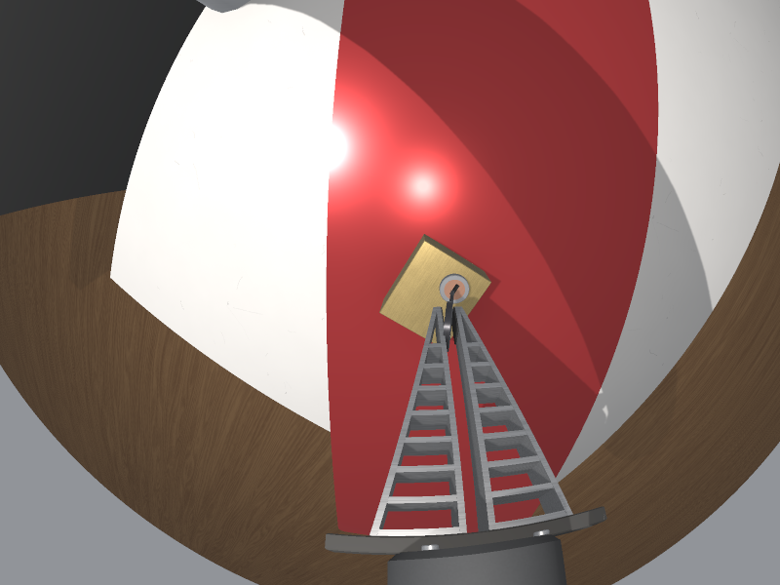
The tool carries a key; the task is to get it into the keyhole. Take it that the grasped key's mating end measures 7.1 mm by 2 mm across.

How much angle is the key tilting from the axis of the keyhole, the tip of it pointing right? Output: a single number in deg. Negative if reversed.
12

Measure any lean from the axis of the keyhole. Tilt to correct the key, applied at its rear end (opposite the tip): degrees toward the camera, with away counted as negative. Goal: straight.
11°

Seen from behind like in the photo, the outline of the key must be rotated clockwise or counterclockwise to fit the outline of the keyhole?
clockwise

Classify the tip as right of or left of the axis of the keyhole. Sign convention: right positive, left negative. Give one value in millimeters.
-1.5

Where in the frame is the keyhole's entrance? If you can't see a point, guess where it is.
[454, 289]

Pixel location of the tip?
[452, 291]

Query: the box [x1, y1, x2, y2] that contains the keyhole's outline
[449, 283, 459, 295]

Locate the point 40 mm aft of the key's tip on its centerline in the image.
[446, 334]

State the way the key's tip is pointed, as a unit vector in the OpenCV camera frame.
[0.23, -0.54, 0.81]

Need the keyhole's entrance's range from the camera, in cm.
20.0 cm

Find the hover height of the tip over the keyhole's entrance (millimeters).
4.8 mm

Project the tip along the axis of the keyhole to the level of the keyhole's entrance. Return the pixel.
[451, 289]

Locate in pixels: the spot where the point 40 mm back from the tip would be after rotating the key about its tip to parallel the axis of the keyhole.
[459, 318]

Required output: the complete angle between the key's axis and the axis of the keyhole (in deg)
16°
